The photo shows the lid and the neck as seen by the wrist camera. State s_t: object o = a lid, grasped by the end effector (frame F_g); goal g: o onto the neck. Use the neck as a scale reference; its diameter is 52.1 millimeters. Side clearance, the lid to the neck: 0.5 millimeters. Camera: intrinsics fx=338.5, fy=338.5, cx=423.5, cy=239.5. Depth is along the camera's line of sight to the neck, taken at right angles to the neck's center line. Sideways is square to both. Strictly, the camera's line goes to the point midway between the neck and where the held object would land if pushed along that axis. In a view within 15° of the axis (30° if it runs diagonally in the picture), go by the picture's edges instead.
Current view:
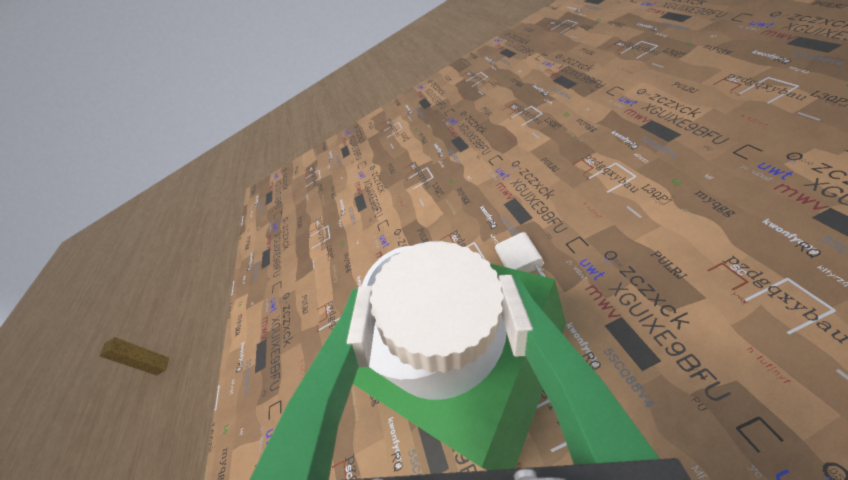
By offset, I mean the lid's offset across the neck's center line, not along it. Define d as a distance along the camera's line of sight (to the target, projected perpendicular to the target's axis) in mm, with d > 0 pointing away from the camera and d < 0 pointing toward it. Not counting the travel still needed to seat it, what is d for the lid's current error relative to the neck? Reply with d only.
-44
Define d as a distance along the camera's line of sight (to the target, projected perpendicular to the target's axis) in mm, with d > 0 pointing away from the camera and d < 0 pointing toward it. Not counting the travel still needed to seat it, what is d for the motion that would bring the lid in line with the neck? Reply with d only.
44
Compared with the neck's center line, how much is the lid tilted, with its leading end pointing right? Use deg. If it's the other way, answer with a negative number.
-16
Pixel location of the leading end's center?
(437, 311)
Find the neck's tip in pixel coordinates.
(397, 280)
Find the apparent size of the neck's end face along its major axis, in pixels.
85 px
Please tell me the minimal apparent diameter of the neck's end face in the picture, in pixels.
62 px
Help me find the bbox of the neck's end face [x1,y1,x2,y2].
[361, 246, 436, 319]
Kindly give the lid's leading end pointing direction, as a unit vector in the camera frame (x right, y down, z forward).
[0.07, 0.66, 0.75]
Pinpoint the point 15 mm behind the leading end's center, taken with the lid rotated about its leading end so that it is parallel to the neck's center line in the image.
(424, 296)
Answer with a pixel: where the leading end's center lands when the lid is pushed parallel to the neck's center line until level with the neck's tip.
(446, 322)
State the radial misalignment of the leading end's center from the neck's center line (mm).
44 mm
